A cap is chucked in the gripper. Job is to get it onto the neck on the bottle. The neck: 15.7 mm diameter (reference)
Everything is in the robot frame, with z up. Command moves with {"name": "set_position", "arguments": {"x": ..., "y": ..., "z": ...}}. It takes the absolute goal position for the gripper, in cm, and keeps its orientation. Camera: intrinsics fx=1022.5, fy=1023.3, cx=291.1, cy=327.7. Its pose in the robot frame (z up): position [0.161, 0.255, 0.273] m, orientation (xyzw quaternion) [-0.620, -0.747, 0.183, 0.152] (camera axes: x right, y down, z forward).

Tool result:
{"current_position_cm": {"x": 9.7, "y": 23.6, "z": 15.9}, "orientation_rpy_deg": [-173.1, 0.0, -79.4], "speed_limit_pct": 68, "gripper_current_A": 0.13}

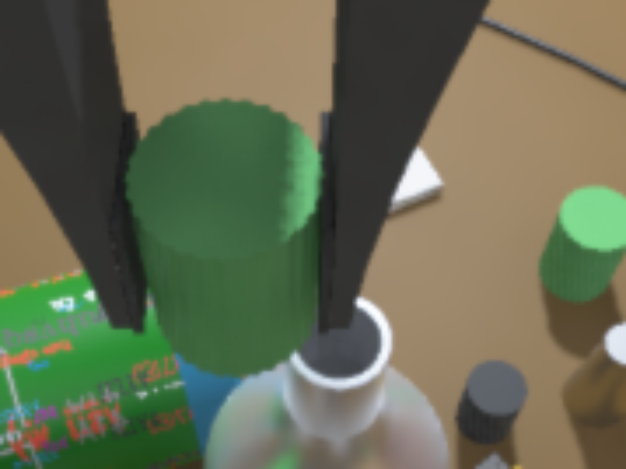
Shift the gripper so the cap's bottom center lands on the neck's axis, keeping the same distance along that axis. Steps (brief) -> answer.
Now at {"x": 9.7, "y": 23.6, "z": 15.9}
Move by {"x": -0.3, "y": 1.4, "z": 0.0}
x: 9.7 - 0.3 = 9.4
y: 23.6 + 1.4 = 25.0
z: 15.9 + 0.0 = 15.9
=> {"name": "set_position", "arguments": {"x": 9.4, "y": 25.0, "z": 15.9}}
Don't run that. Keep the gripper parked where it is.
{"name": "set_position", "arguments": {"x": 9.7, "y": 23.6, "z": 15.9}}
